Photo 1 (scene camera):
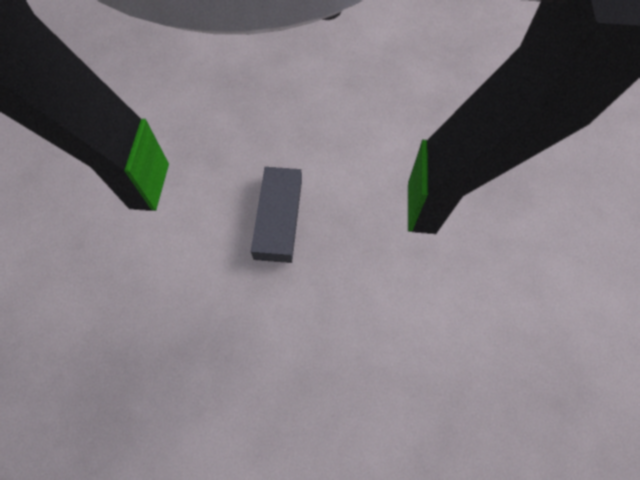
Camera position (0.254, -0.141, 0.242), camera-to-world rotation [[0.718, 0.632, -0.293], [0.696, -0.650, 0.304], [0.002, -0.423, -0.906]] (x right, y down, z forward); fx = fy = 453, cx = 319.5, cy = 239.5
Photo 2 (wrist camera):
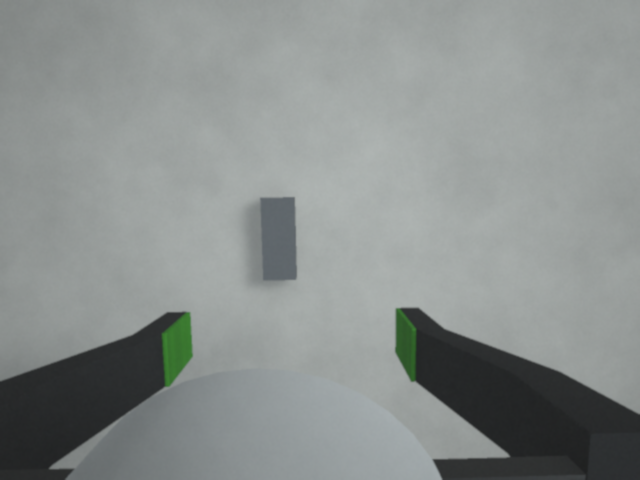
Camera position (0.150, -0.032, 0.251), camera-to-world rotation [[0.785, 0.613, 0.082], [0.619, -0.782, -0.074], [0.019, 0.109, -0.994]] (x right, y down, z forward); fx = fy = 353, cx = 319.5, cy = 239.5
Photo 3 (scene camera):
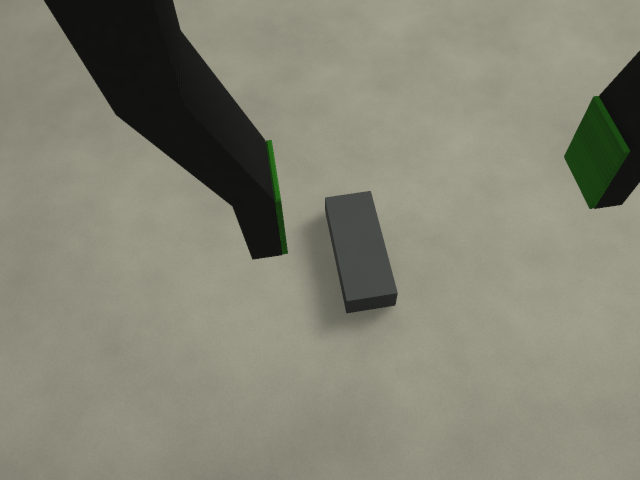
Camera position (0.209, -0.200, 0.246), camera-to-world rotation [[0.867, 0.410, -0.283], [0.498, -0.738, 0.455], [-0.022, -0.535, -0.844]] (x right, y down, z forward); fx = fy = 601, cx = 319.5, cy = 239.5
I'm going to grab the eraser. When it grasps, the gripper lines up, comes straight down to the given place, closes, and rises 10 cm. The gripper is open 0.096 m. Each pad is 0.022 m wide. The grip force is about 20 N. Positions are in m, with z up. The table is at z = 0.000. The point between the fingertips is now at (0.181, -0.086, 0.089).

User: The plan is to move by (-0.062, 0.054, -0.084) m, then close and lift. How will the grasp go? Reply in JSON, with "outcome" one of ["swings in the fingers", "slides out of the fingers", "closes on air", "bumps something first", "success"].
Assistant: {"outcome": "closes on air"}
